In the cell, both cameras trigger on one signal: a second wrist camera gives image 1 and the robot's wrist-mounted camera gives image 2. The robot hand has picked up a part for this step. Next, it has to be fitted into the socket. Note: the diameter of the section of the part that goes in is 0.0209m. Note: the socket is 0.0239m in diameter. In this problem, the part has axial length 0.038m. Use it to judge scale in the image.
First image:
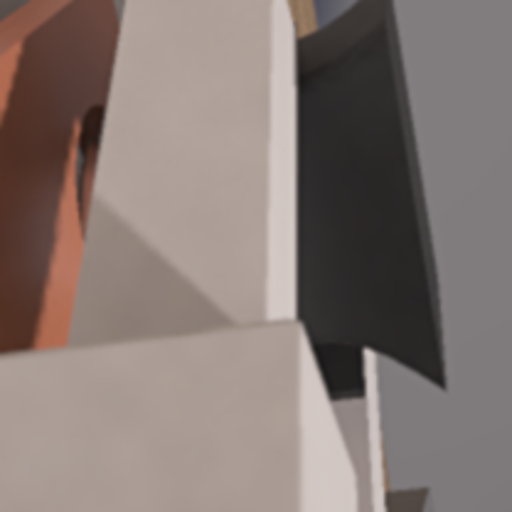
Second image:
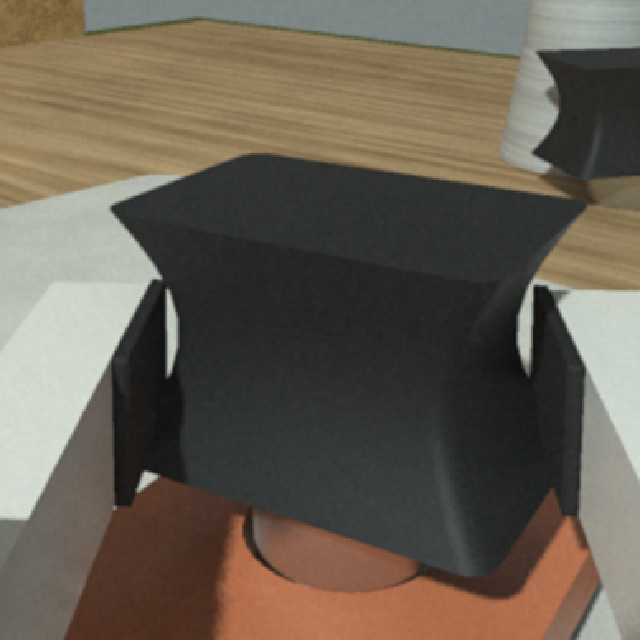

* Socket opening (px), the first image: (109, 198)
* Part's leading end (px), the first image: (108, 212)
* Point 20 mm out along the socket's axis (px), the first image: (265, 177)
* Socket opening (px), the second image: (346, 525)
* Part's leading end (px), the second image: (346, 536)
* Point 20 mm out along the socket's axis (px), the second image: (349, 360)
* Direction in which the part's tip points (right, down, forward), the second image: [-0.01, 0.99, 0.15]
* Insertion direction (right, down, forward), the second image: [-0.01, 0.99, 0.15]
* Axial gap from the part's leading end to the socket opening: 0.2 mm
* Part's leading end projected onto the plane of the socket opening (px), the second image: (346, 537)
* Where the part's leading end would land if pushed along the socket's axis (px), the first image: (107, 213)
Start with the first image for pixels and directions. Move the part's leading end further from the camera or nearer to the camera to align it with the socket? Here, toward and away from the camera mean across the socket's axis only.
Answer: Further
